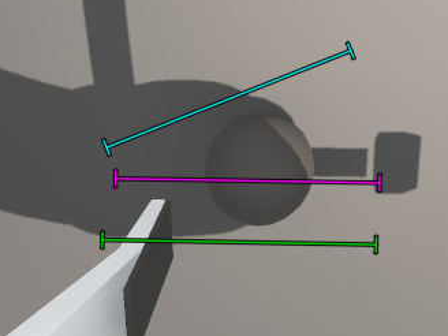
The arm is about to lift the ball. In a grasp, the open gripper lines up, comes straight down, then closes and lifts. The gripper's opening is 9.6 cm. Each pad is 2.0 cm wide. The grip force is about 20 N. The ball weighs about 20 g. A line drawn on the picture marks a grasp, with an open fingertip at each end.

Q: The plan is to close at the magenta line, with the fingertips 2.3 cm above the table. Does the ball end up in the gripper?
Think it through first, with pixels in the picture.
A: Open fingertips: (115, 178) and (379, 182)
Way in: clear.
The fingers overlap it by 1.7 cm from their tips.
Width at the pads: 3.9 cm
Once gripped, the pads press on it about 10° from head-on.
Weight: about 20 g
Center of mass: (259, 166), 0.4 cm horizontally from the middle of where it's gripped
The pads can hold that.
Answer: Yes
